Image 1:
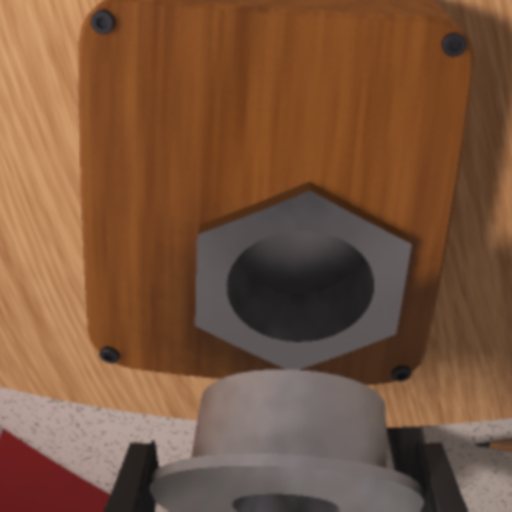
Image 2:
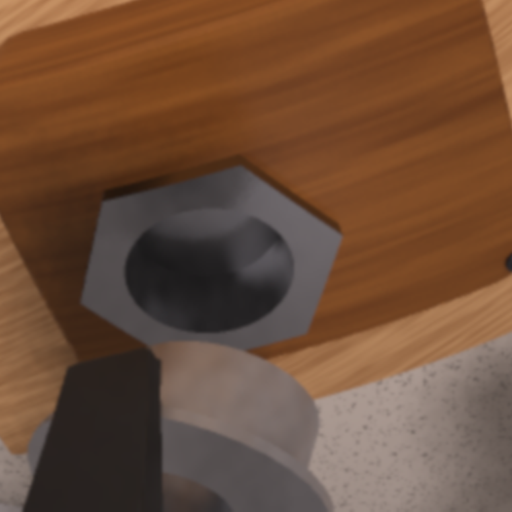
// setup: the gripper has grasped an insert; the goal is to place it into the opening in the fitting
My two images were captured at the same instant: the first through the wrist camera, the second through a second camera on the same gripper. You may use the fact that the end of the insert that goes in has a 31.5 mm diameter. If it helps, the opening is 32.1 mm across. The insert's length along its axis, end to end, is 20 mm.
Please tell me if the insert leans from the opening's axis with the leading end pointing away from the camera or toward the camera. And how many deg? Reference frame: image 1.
toward, 18°

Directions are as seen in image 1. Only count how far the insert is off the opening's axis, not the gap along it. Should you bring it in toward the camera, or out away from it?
Out away from it

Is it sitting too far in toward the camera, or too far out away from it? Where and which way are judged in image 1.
Too far in toward the camera
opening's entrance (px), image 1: (300, 289)
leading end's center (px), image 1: (292, 409)
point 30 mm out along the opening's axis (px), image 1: (303, 379)
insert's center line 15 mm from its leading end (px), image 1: (287, 484)
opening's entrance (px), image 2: (209, 274)
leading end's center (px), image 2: (215, 409)
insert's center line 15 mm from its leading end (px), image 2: (184, 480)
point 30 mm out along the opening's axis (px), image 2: (214, 380)
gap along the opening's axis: 38.7 mm
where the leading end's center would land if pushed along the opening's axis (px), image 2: (208, 266)
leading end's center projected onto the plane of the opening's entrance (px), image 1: (291, 287)

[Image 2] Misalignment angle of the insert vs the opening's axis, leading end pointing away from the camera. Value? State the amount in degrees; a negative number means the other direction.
-3

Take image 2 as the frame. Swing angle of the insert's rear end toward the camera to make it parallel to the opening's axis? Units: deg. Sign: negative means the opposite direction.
+3
